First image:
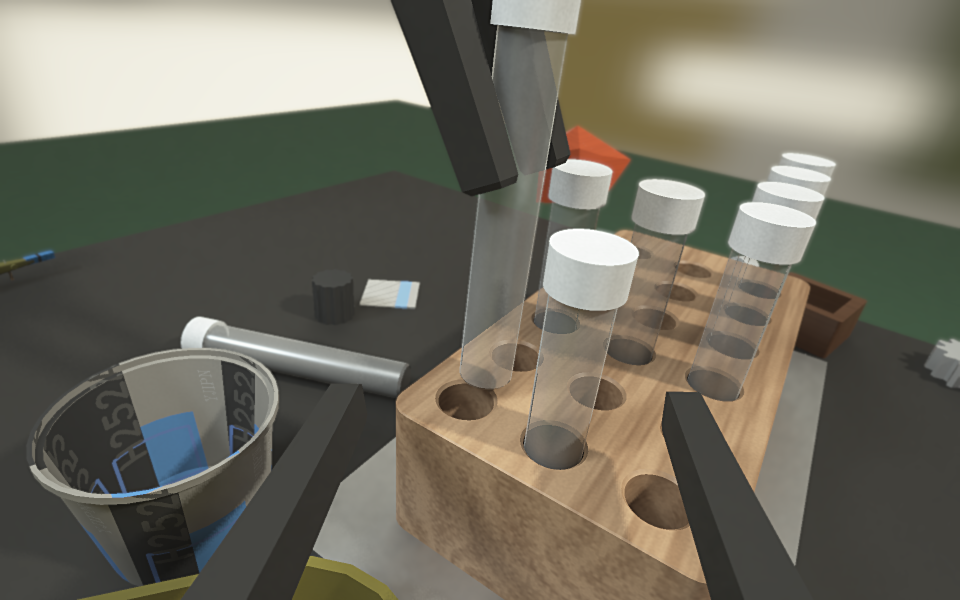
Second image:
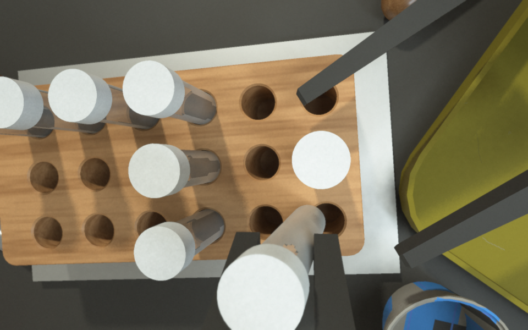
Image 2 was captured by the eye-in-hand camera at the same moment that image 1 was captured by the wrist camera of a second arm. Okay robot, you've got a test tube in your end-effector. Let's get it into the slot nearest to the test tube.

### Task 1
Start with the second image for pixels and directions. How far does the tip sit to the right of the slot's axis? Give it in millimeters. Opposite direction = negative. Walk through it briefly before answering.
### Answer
Tip at (308, 221), slot at (326, 220)
Gap along the axis ≈ 3.2 mm
Pushed straight in, it lands at (308, 220)
Its miss has a component of 18.3 px left
Scale that way ≈ 2.49 px/mm
Offset = 18.3 / 2.49 = 7.3 mm
Final answer: -7.3
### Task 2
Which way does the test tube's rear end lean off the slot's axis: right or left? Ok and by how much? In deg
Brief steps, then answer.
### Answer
Tip at (308, 221)
50 mm back along its center line: (290, 249)
If it were straight, that would be at (299, 249)
The difference has a component of 9.3 px left
At about 3.58 px/mm, that's 9.3 / 3.58 = 2.6 mm
Its rear end leans asin(2.6 / 50) = 3° that way, so its tip points right
Final answer: 3° left
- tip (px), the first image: (485, 375)
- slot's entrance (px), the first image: (466, 398)
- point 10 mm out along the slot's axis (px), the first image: (469, 367)
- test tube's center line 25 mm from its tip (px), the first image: (496, 290)
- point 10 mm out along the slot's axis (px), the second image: (326, 224)
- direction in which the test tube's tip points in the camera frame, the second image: [0.20, -0.02, 0.98]
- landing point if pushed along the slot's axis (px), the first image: (484, 385)
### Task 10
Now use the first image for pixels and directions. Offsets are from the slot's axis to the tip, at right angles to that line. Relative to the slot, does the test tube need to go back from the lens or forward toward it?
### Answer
Forward toward the lens, 6.1 mm.
